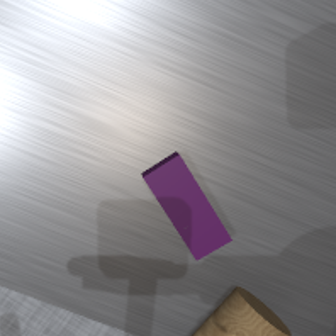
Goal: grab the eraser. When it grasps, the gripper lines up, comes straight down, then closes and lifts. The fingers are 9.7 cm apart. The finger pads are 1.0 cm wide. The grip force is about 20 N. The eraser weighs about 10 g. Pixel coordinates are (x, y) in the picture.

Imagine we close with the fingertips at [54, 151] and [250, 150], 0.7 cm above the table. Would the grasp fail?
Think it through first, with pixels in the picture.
Way in: clear.
The fingers overlap it by 0.5 cm from their tips.
They only catch its edge, so the first finger pushes it aside.
Answer: Yes.
